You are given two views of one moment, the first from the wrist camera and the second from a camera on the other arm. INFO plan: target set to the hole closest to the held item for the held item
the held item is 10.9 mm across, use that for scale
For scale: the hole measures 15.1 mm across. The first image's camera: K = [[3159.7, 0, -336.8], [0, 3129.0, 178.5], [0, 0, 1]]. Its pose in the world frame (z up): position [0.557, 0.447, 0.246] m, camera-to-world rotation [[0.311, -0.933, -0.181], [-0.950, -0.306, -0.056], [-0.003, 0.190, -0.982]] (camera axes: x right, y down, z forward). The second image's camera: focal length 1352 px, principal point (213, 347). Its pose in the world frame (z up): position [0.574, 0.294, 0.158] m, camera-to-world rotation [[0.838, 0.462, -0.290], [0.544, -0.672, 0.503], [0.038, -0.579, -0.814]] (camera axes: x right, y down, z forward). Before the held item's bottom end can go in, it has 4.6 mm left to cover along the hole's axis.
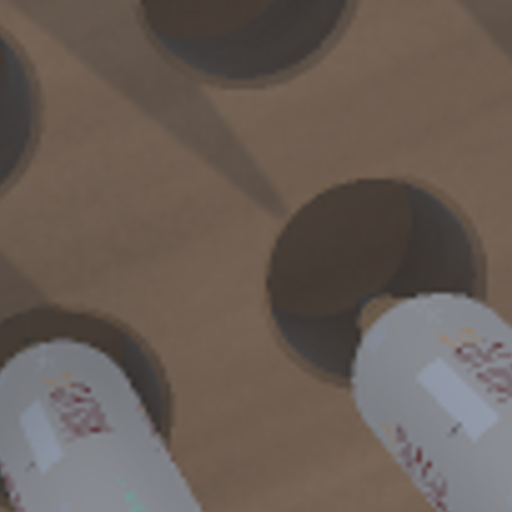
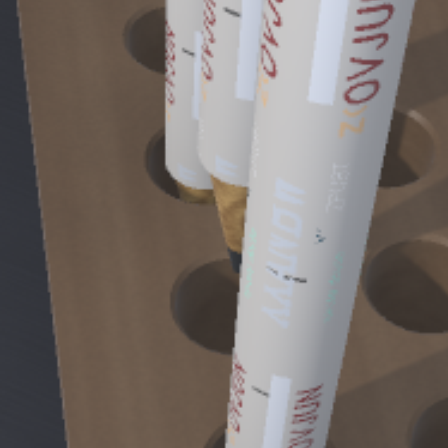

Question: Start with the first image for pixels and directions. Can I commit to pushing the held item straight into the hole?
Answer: Yes. It's lined up and straight, so guide it straight in.
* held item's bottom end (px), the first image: (367, 301)
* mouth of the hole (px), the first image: (373, 281)
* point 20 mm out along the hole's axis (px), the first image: (439, 348)
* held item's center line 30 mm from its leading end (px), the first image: (472, 412)
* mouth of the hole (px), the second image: (235, 302)
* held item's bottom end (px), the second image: (237, 269)
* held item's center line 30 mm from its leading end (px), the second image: (252, 88)
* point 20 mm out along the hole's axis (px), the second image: (244, 194)
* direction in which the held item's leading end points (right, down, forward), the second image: [-0.04, 0.58, 0.81]
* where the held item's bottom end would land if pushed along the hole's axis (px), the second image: (235, 292)
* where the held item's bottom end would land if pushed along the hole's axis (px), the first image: (353, 287)
